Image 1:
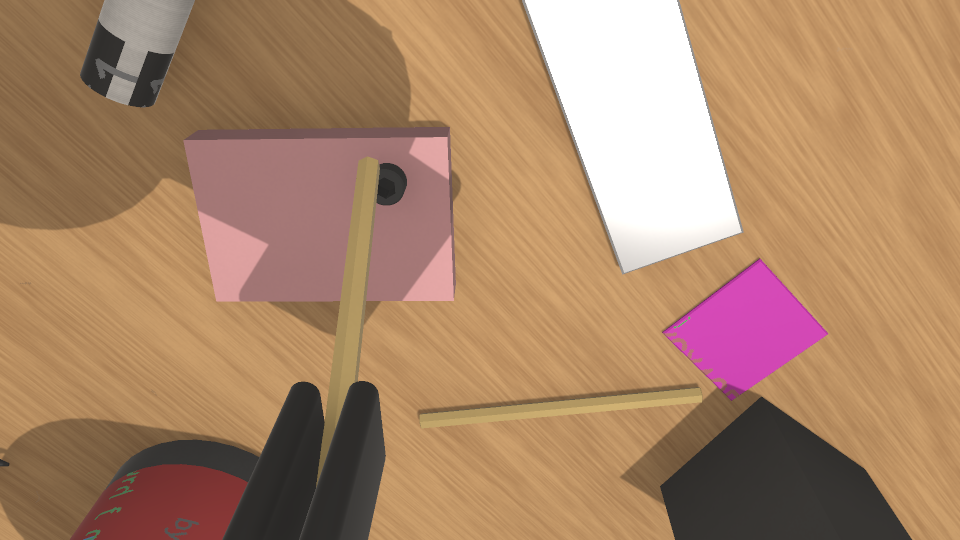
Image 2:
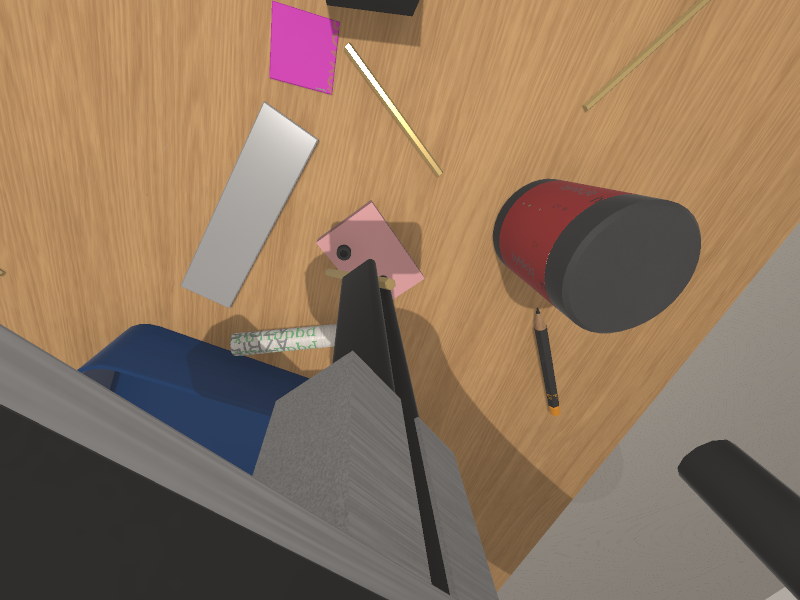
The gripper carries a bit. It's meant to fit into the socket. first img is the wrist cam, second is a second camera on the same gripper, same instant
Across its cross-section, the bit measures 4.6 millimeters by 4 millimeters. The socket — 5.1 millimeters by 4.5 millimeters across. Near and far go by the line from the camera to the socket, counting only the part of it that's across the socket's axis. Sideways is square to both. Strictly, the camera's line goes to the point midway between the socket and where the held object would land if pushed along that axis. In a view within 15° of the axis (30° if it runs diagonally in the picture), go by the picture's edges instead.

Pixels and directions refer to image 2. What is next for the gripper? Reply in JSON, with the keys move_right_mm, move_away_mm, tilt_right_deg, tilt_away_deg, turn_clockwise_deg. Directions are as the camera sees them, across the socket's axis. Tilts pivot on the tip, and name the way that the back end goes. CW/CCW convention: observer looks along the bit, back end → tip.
{"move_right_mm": 6.7, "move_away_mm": -7.8, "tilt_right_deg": -17, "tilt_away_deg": 22, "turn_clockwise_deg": 1}
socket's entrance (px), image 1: [385, 188]
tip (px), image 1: [369, 163]
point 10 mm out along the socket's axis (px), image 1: [378, 203]
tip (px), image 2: [328, 272]
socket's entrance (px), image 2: [343, 253]
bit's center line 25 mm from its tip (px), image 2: [342, 275]
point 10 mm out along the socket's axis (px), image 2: [343, 259]
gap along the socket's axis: 14.5 mm
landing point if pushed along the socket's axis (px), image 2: [330, 263]
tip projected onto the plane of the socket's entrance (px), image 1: [380, 143]
